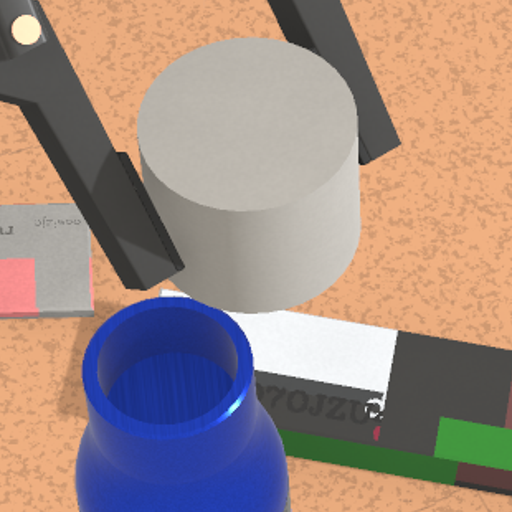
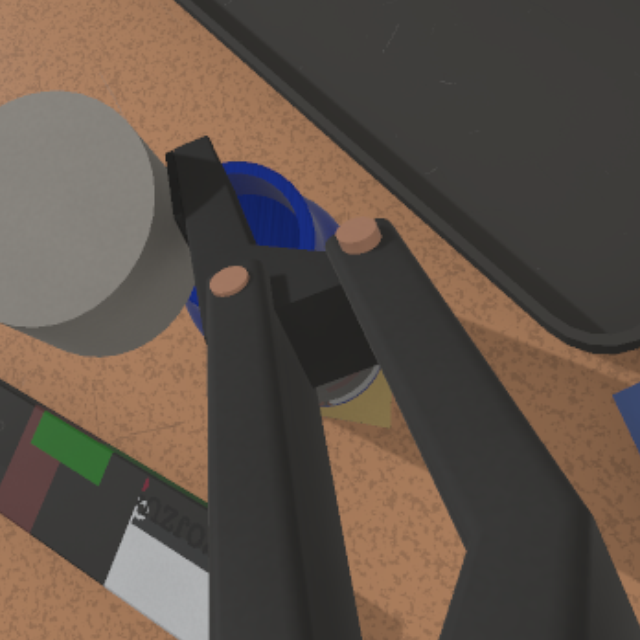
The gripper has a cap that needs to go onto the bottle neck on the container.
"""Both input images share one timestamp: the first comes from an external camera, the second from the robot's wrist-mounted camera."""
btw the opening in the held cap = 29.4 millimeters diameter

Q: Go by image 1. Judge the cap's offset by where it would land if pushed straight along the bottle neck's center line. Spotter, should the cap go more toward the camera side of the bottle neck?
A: Yes
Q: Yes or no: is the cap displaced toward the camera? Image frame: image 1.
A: No
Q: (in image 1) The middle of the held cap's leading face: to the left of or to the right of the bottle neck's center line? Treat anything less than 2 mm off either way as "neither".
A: right
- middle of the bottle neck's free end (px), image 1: (167, 364)
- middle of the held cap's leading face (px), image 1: (255, 227)
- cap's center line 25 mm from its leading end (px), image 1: (247, 132)
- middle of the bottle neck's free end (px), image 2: (234, 235)
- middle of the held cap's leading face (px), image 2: (100, 248)
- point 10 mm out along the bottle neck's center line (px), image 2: (222, 221)
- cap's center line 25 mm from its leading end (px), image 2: (46, 207)
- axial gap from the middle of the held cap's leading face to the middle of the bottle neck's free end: 22.3 mm
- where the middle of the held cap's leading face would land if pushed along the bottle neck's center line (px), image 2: (139, 277)
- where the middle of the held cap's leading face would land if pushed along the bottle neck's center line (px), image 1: (261, 306)
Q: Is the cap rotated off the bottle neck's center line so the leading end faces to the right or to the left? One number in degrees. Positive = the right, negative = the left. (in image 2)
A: 0
